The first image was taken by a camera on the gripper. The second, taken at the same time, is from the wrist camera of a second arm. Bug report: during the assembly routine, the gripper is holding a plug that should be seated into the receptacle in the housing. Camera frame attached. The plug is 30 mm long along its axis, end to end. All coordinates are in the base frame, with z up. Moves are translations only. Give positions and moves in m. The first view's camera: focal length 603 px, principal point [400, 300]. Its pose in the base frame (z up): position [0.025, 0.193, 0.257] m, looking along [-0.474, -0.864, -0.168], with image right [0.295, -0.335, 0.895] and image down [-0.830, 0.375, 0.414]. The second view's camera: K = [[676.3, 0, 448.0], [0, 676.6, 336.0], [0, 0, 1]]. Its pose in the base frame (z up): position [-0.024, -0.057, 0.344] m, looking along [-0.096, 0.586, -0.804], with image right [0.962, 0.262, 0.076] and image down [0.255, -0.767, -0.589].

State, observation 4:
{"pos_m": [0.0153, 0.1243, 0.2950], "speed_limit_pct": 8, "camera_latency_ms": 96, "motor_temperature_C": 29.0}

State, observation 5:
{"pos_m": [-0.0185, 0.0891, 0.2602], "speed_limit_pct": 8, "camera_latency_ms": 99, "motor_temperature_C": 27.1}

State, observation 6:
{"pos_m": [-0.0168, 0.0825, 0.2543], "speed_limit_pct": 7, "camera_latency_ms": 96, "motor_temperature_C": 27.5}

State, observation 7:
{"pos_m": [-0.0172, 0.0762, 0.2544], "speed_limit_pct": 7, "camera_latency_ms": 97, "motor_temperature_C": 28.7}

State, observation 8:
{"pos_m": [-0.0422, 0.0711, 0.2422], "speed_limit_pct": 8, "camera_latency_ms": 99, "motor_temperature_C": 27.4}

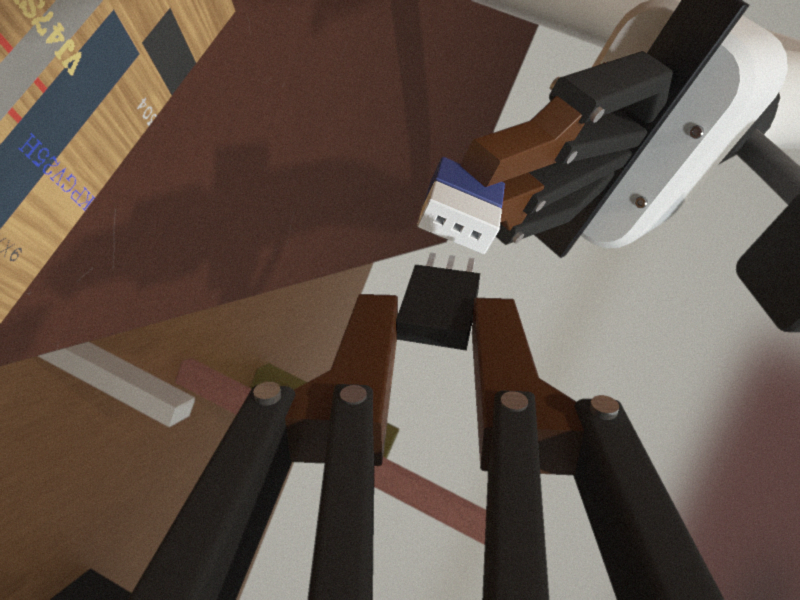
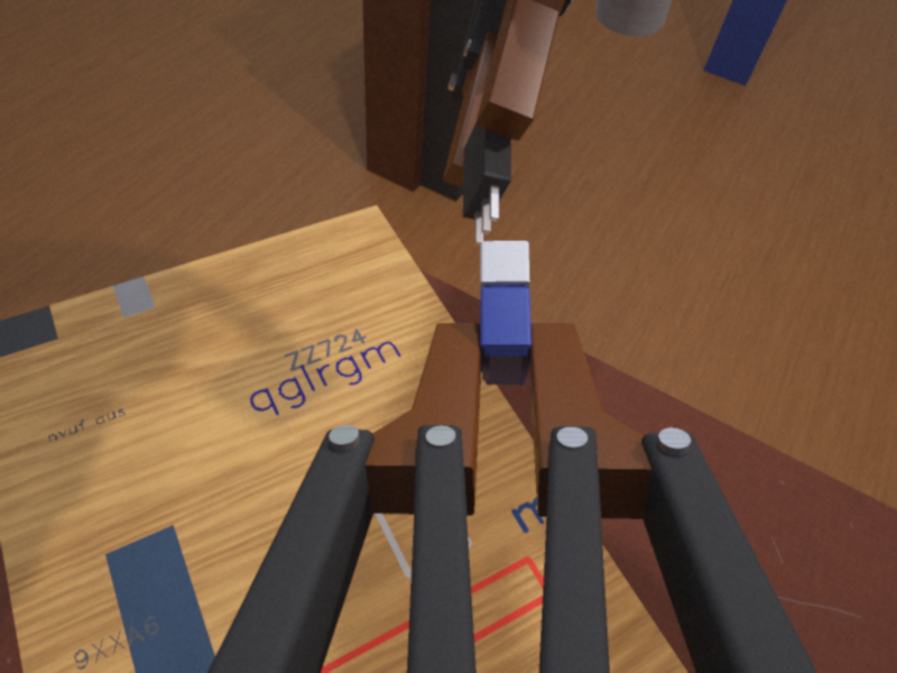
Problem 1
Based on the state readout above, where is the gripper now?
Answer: [-0.0422, 0.0711, 0.2422]

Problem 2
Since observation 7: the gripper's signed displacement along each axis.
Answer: [-0.0250, -0.0051, -0.0122]

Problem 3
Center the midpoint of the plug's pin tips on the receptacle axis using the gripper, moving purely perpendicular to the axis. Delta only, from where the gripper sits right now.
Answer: [0.0039, 0.0012, -0.0006]

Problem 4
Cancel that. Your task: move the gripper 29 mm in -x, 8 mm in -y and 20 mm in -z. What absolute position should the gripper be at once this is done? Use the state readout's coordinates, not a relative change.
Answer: [-0.0712, 0.0631, 0.2222]

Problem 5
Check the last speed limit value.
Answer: 8%
